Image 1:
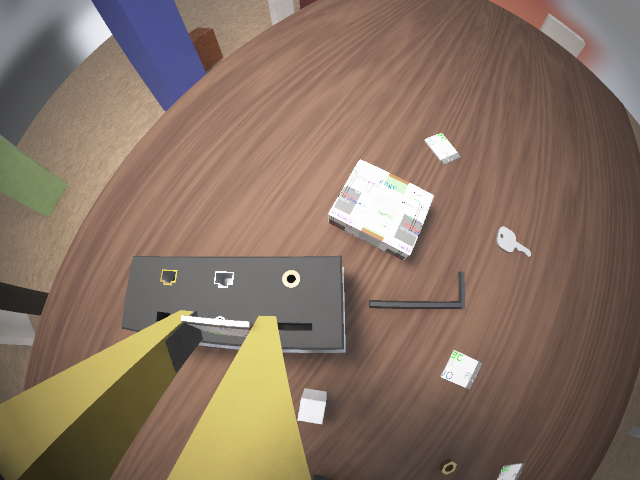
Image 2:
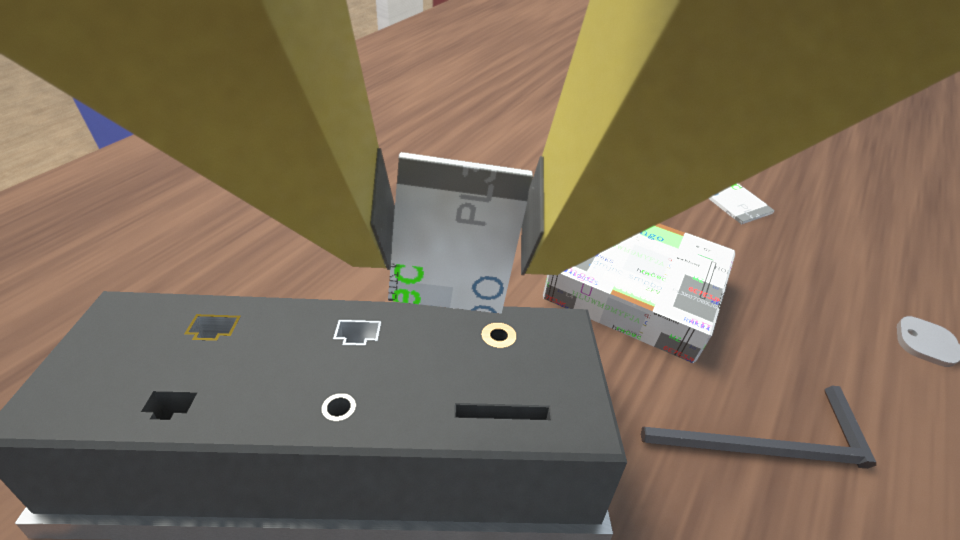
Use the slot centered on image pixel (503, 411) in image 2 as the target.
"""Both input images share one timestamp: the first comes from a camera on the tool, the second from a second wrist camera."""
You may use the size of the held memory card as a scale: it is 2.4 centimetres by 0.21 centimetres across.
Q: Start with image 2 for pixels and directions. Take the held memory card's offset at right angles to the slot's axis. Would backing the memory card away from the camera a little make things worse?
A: No
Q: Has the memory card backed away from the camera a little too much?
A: No
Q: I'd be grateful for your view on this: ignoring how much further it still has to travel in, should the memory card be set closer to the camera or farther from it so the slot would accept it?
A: farther
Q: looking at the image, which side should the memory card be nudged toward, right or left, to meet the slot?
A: right
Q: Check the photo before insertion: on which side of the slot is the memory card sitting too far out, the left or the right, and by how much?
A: The left, 16.0 mm
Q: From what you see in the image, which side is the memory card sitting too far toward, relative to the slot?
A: The left
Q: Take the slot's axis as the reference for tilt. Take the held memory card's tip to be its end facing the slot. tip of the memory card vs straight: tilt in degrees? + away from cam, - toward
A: -4°
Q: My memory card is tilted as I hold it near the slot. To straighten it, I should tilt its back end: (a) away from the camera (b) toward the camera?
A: b
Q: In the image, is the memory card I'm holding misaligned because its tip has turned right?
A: No
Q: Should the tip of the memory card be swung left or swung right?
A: It should be swung right.
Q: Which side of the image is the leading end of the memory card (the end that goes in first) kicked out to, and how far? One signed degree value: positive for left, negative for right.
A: 5°
